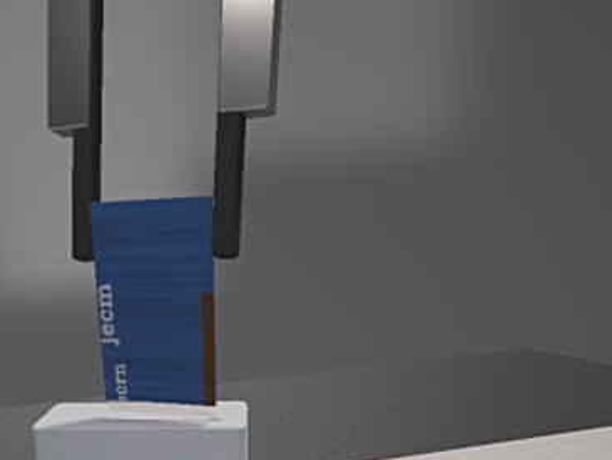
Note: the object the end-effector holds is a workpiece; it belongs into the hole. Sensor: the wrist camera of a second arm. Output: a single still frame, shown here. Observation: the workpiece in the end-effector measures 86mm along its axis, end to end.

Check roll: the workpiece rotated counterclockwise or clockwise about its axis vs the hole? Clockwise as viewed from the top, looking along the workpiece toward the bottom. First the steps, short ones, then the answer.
Across its bottom, its midline runs from [108, 399] to [213, 406]
Matched to the hole, that would run from [104, 403] to [216, 402]
So it's rolled about 15° clockwise
Answer: clockwise

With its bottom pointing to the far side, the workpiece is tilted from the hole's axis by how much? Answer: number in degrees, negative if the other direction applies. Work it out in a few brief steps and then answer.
If it were straight, the workpiece would be seen about 76° from end-on
It's seen about 74° from end-on
Its top leans 76 - 74 = 2° to the near side, so its bottom points to the far side
Answer: 2

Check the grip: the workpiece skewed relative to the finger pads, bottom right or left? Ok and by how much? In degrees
0 deg
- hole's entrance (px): [159, 420]
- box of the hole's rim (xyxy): [100, 419, 220, 421]
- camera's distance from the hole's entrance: 31.6 cm
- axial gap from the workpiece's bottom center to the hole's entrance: 7.7 mm
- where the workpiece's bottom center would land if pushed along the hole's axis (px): [160, 419]
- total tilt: 3 deg
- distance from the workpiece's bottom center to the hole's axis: 2.0 mm
